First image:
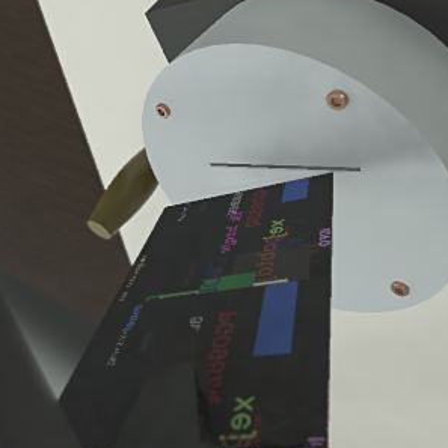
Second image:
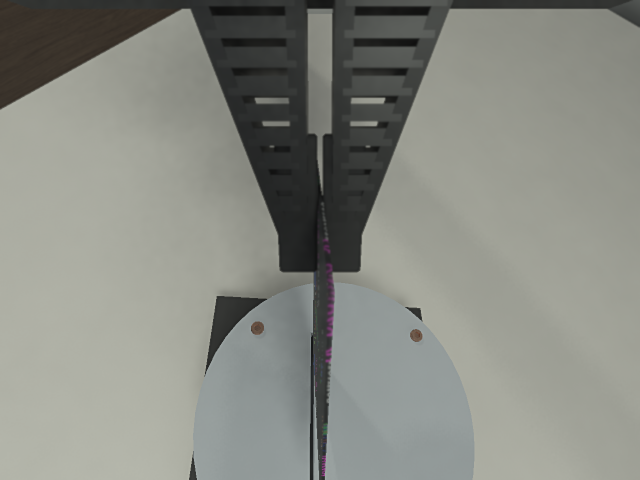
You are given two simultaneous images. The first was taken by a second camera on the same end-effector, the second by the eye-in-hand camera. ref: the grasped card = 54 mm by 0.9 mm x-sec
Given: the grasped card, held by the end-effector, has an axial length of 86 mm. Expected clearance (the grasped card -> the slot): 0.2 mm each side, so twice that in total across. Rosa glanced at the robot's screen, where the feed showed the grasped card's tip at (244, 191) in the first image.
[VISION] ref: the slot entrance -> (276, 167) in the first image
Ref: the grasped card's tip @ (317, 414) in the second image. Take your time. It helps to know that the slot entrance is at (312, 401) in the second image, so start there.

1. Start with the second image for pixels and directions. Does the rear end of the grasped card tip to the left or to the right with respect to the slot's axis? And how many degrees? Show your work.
Leading end at (317, 414)
50 mm back along its center line: (319, 318)
If it were straight, that would be at (354, 400)
The difference has a component of 29.3 px to the left
At about 3.86 px/mm, that's 29.3 / 3.86 = 7.6 mm
Its rear end leans asin(7.6 / 50) = 9° that way, so its leading end points to the right
So: left, 9 degrees
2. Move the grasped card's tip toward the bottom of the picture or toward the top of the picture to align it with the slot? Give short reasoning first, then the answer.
Leading end at (317, 414), slot at (312, 401)
Gap along the axis ≈ 12.2 mm
Pushed straight in, it lands at (311, 416)
Its miss has a component of 14.7 px toward the bottom of the picture
Scale that way ≈ 2.85 px/mm
Offset = 14.7 / 2.85 = 5.2 mm
So: up
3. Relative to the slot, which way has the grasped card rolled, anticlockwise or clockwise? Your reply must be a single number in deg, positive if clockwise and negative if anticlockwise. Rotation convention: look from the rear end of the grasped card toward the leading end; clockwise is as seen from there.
-1
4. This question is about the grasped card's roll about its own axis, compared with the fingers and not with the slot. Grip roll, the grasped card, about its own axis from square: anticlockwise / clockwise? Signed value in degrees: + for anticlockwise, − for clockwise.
+3
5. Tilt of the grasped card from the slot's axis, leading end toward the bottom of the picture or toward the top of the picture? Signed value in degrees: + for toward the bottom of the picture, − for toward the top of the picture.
+25
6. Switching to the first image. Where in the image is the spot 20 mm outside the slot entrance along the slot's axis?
(245, 210)
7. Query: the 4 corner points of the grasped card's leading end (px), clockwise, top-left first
(168, 205), (328, 172), (328, 175), (169, 208)
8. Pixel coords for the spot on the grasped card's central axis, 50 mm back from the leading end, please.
(209, 301)
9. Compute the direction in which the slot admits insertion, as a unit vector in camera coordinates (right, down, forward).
[0.55, -0.61, 0.58]
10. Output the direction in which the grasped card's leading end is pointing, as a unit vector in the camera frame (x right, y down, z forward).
[0.25, -0.43, 0.87]
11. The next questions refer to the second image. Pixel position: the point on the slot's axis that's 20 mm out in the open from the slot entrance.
(321, 396)
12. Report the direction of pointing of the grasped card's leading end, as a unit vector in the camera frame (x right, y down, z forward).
[-0.01, 0.81, 0.58]
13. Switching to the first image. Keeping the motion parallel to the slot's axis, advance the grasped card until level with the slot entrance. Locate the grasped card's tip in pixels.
(262, 166)
